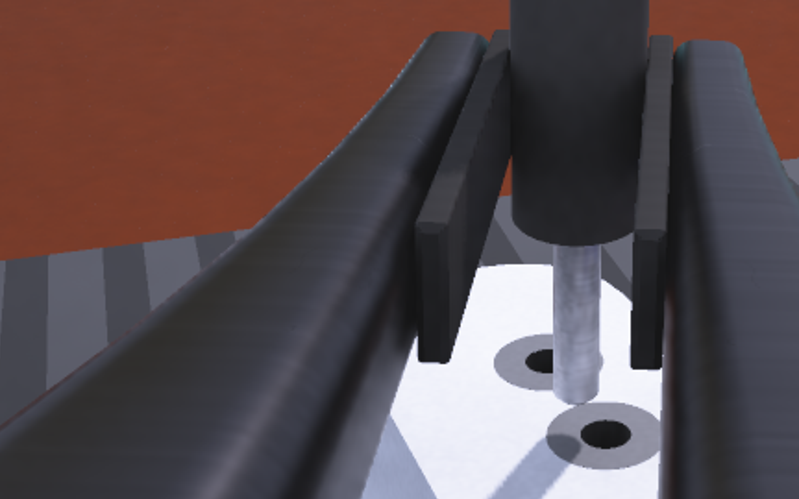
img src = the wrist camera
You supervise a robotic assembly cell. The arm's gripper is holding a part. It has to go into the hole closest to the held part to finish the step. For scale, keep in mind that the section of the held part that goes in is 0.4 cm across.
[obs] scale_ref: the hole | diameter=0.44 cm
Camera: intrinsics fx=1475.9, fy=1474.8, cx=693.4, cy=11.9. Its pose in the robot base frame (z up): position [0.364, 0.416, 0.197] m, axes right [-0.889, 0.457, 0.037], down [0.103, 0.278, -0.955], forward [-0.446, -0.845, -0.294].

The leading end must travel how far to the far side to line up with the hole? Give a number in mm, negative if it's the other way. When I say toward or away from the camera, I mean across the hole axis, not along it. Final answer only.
-1.0
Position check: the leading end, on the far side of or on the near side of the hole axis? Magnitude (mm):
1.0 mm to the far side
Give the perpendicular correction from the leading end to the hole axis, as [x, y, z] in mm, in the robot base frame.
[-2.0, 2.0, 0.0]
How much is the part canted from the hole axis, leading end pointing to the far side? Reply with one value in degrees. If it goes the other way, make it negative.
4
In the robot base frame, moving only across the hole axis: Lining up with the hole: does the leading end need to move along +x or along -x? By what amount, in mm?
2.0 mm -x
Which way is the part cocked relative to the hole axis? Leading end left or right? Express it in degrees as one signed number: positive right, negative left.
0
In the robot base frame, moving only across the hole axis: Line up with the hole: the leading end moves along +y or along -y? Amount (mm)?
2.0 mm +y
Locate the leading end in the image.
[576, 395]
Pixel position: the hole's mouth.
[605, 434]
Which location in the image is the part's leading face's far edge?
[576, 386]
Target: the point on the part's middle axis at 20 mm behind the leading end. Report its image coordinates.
[578, 191]
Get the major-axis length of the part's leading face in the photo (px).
32
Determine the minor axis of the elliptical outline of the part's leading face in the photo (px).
19
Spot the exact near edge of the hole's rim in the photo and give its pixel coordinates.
[605, 449]
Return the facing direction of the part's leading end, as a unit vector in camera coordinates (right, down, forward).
[-0.04, 0.93, 0.36]
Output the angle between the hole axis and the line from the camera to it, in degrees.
57
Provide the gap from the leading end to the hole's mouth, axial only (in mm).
3.2
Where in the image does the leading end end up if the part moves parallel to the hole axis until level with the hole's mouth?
[575, 428]
